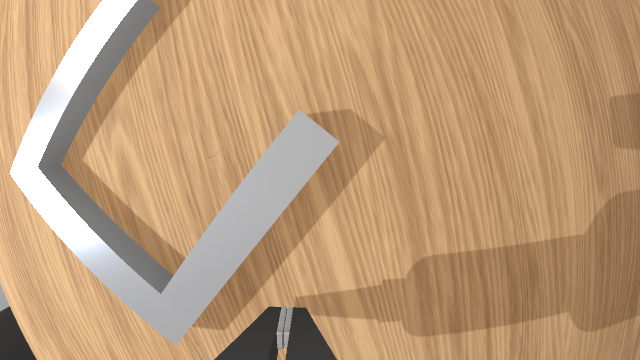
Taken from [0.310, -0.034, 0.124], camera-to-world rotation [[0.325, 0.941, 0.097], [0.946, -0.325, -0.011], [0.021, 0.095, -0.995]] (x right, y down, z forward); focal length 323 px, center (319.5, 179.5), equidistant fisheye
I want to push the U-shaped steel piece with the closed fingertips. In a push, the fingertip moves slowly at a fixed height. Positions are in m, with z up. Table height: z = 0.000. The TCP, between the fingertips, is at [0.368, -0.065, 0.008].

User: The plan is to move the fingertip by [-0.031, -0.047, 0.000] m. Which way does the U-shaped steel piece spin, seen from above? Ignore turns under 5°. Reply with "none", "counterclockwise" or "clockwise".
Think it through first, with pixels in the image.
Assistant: The push goes from [287, 314] to [158, 275].
In the image, it goes mostly left.
The center of mass is at [124, 181].
The push's line passes below the center of mass.
Pushing left, below the center of mass, turns it clockwise.
Answer: clockwise
